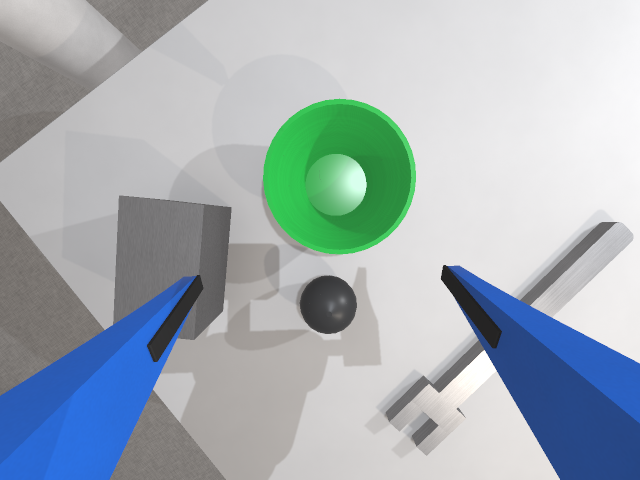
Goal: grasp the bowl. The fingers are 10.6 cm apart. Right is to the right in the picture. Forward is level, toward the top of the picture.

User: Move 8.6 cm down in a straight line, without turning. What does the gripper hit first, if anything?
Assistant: Nothing
